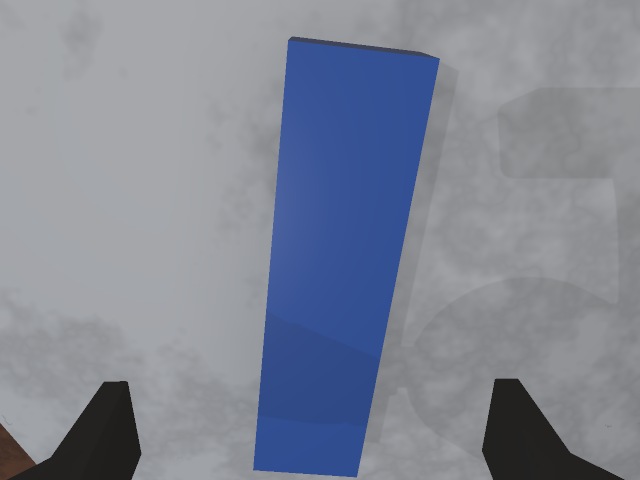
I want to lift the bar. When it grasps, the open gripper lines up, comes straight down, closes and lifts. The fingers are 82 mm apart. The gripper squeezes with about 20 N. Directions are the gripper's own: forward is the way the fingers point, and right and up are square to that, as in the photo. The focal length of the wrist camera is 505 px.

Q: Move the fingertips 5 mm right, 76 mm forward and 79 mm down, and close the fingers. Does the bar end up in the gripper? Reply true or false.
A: true

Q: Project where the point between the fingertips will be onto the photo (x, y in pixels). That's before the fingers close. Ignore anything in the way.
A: [323, 429]

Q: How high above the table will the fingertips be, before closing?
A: 8 mm
